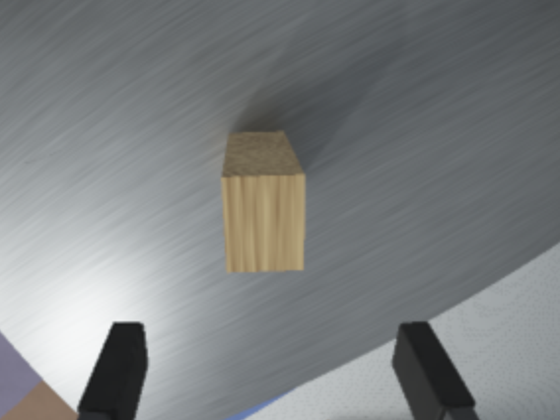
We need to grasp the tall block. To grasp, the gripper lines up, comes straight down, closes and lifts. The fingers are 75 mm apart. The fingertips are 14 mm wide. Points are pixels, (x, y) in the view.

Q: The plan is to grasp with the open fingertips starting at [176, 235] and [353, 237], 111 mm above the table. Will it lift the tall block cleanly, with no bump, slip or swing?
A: No.
